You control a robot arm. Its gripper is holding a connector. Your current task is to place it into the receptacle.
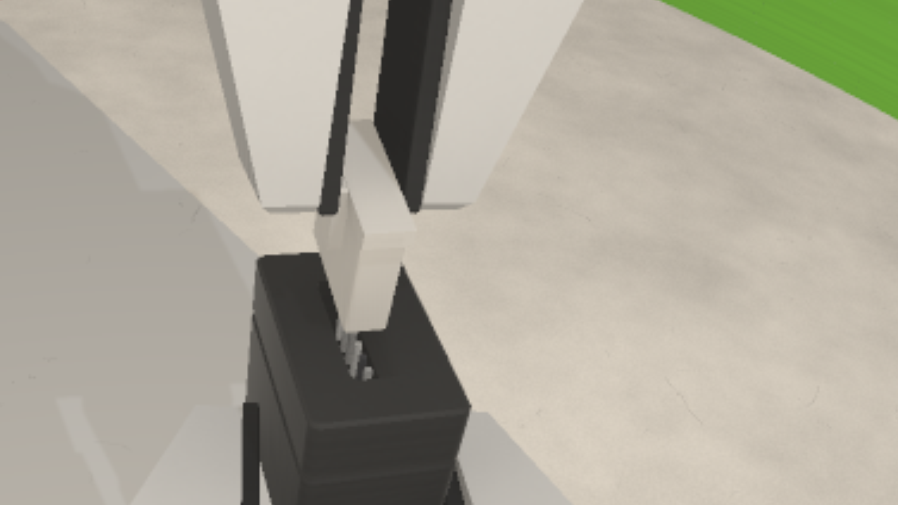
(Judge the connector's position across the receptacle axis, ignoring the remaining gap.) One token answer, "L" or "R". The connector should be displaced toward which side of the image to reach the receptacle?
R

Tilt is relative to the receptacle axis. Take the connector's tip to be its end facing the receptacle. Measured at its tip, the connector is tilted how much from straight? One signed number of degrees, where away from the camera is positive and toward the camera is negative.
+9°

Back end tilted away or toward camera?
toward

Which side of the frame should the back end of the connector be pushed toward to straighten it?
Left

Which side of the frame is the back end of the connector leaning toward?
Right

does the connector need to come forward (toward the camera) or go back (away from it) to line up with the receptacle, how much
forward, 4.9 mm

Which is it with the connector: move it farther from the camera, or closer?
Move it closer to the camera, 4.9 mm.
